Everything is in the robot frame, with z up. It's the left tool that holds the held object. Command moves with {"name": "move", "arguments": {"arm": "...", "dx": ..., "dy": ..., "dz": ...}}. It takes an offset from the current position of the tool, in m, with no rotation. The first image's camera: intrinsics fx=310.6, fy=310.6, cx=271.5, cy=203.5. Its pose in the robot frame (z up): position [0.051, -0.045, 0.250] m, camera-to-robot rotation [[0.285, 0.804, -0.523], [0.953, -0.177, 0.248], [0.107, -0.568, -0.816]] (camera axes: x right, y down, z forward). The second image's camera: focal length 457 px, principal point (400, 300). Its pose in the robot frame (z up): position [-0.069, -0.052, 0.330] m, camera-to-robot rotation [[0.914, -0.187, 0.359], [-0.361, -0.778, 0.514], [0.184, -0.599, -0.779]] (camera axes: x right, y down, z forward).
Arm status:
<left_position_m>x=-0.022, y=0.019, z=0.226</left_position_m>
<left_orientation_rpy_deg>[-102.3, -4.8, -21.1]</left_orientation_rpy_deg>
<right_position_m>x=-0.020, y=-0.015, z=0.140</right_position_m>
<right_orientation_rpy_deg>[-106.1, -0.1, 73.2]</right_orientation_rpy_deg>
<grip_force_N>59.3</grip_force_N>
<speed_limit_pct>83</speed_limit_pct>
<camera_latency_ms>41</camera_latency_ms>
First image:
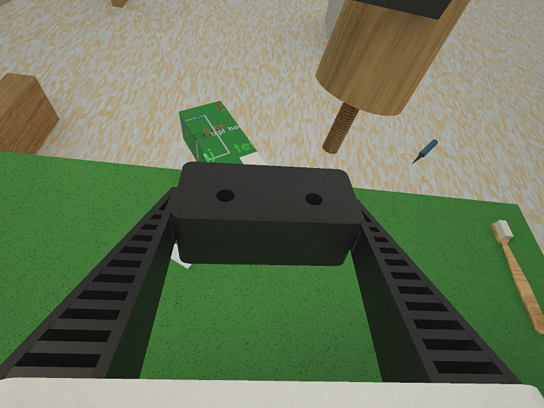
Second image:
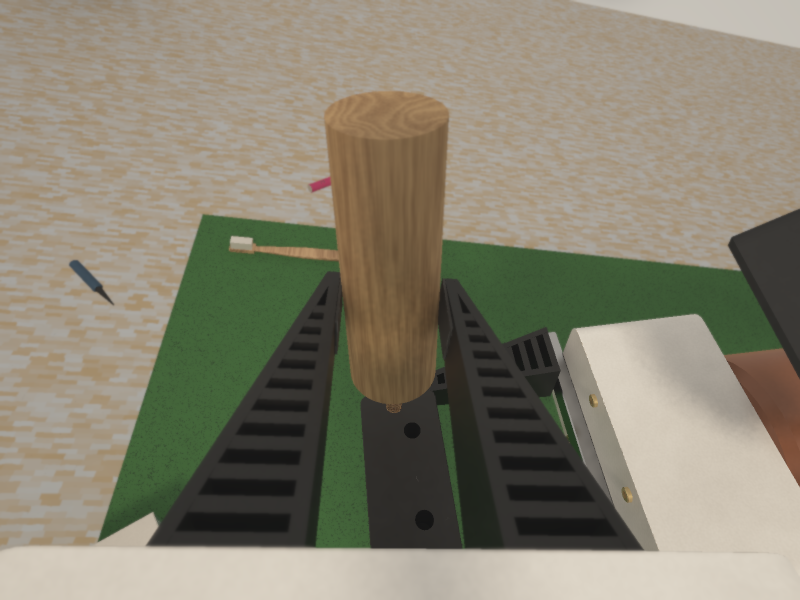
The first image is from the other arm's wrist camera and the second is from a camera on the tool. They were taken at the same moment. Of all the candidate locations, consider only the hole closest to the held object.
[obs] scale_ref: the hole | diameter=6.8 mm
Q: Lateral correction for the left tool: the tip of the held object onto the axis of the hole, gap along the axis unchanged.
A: {"name": "move", "arguments": {"arm": "left", "dx": 0.006, "dy": -0.005, "dz": 0.001}}
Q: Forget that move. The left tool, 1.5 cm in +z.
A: {"name": "move", "arguments": {"arm": "left", "dx": 0.000, "dy": 0.000, "dz": 0.015}}
